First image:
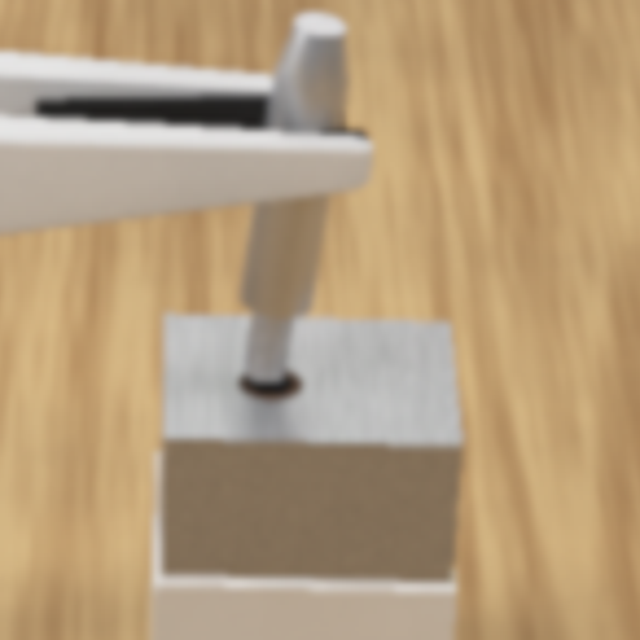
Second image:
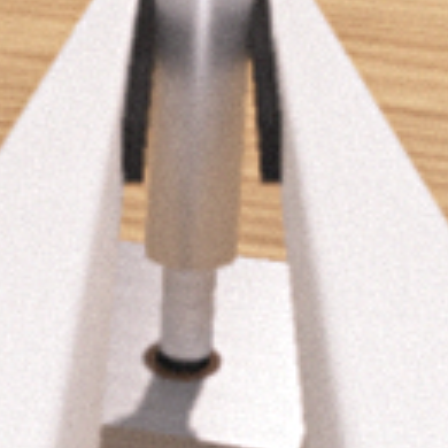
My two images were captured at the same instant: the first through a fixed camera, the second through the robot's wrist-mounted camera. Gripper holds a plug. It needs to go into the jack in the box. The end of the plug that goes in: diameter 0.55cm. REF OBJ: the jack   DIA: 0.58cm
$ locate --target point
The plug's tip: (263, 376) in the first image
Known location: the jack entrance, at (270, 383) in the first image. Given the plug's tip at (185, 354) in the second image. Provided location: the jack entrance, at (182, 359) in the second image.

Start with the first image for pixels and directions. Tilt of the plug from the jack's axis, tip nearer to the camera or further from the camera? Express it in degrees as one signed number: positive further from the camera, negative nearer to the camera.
-1

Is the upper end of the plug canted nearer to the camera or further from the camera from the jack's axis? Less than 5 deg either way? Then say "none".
none

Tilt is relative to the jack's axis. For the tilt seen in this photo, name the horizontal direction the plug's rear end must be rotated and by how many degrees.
Left, 6°

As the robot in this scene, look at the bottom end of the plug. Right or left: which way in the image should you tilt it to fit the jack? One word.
right
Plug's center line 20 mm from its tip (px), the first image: (285, 237)
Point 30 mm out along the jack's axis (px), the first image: (280, 174)
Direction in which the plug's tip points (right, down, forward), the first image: [-0.14, 0.89, 0.43]
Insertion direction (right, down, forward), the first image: [-0.04, 0.89, 0.45]
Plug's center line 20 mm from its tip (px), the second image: (195, 168)
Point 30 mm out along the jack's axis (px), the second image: (197, 90)
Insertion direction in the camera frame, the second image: [-0.05, 0.95, 0.31]
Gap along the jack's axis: 1 mm
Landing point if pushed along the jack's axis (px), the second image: (184, 365)
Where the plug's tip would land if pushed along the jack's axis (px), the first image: (262, 385)

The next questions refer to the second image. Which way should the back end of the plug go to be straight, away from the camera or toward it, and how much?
Toward the camera, 6 degrees.

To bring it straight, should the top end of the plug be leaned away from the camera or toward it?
Lean it 6 degrees toward the camera.
